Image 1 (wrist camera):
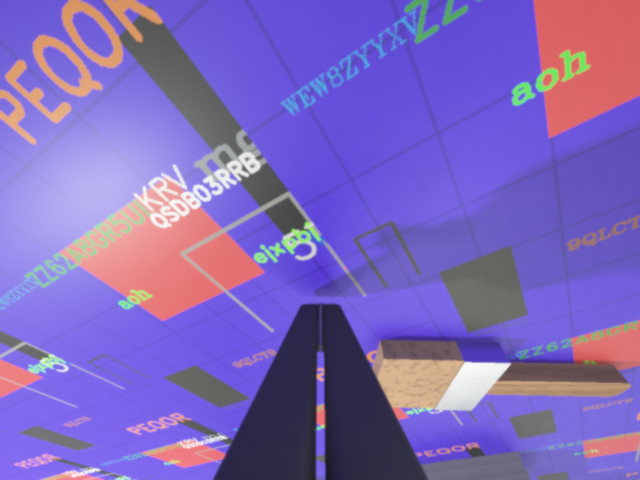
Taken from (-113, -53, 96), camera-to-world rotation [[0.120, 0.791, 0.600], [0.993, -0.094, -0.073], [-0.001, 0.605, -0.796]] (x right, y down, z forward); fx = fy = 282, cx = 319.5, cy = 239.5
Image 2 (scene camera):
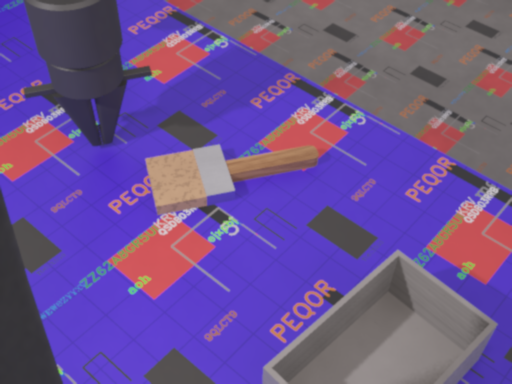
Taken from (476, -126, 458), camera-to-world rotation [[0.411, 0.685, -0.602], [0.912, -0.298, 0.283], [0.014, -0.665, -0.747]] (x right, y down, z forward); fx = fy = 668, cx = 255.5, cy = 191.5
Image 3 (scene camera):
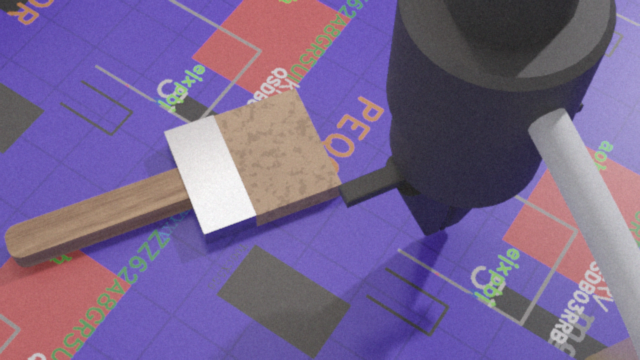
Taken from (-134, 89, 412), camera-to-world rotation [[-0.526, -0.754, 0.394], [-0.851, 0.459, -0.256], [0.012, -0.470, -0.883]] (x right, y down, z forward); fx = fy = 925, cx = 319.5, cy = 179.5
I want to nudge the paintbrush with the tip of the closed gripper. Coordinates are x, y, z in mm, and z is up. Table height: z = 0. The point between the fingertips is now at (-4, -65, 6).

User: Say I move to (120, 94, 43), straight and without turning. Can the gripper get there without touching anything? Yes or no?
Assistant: Yes
